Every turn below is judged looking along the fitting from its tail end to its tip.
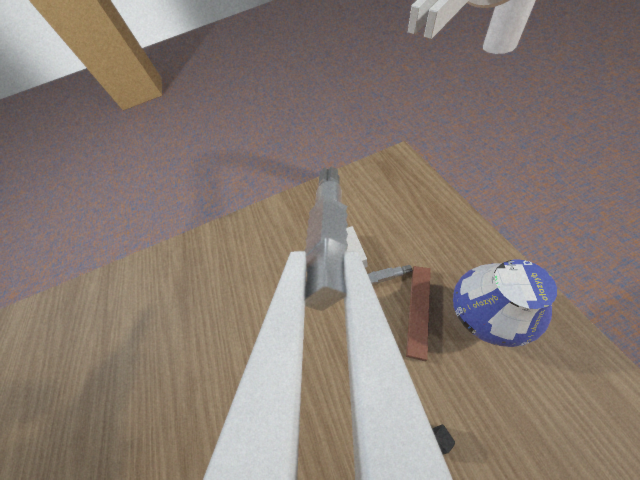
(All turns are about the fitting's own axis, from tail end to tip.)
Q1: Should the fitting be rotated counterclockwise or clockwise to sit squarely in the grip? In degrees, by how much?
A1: Counterclockwise, 31°
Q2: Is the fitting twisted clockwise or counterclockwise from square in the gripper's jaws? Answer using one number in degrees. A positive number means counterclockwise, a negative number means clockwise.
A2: -31
